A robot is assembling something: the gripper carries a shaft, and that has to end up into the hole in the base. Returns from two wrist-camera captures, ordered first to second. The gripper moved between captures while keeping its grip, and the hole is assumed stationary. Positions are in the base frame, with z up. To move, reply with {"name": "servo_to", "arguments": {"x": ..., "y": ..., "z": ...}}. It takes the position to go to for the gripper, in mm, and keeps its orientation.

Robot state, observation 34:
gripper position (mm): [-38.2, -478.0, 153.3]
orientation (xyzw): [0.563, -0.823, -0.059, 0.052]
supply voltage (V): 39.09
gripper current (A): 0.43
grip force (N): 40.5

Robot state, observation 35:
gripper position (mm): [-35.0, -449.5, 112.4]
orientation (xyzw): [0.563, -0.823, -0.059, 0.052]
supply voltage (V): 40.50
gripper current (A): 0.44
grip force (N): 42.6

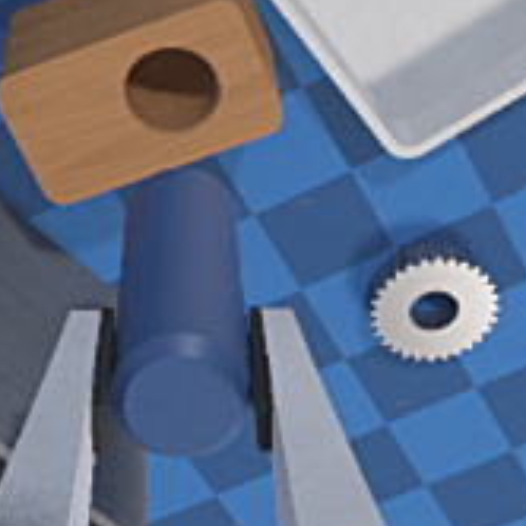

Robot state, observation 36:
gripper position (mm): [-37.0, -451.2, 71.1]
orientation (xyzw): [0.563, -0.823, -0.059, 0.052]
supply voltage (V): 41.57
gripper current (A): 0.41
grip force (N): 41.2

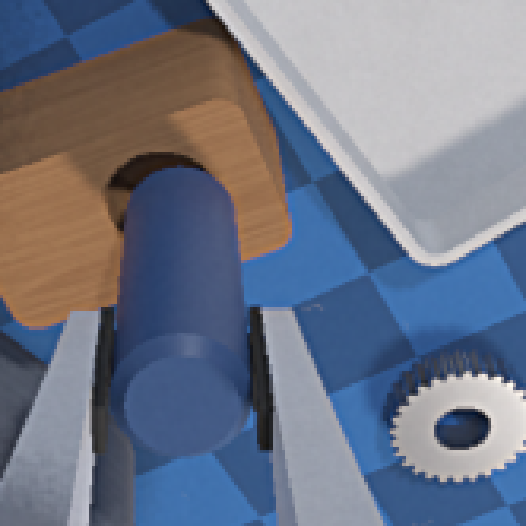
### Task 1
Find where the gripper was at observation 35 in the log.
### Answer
[-35.0, -449.5, 112.4]
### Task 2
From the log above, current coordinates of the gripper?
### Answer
[-37.0, -451.2, 71.1]
